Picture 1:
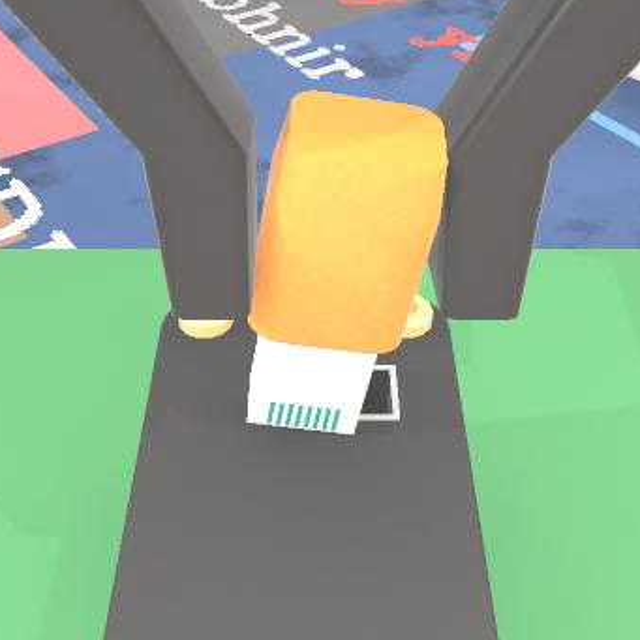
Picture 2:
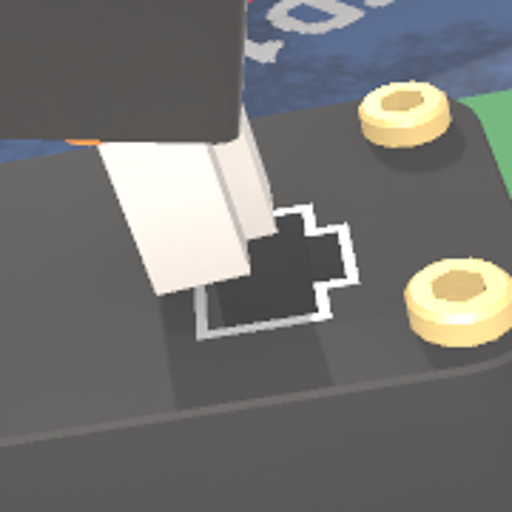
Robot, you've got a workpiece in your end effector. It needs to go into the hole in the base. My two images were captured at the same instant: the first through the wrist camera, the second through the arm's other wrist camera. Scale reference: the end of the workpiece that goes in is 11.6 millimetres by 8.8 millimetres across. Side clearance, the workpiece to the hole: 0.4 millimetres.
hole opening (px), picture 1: [336, 391]
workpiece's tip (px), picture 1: [300, 406]
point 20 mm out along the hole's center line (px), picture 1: [338, 250]
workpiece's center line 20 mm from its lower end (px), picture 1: [333, 274]
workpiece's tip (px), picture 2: [198, 229]
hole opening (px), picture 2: [257, 268]
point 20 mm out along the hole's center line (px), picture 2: [200, 9]
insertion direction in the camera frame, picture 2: [0.23, 0.91, 0.34]
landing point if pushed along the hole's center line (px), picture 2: [202, 244]
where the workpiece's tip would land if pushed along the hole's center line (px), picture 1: [300, 415]
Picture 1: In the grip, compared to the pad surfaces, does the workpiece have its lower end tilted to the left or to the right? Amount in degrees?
10° left
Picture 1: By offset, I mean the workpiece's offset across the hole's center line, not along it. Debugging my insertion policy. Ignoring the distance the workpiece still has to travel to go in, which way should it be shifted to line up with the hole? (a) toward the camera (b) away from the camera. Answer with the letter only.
b
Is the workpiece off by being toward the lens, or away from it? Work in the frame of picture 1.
Toward the lens, 3.7 mm.
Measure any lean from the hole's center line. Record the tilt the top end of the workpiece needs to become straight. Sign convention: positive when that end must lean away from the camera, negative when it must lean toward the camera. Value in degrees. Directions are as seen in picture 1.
5°
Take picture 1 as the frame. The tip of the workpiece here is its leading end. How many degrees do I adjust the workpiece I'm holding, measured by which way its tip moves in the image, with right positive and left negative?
10°
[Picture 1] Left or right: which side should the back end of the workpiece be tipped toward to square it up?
Left
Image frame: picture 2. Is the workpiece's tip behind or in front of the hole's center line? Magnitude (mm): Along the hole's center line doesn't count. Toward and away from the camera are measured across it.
4.4 mm behind
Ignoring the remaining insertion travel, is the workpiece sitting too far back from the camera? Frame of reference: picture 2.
Yes.
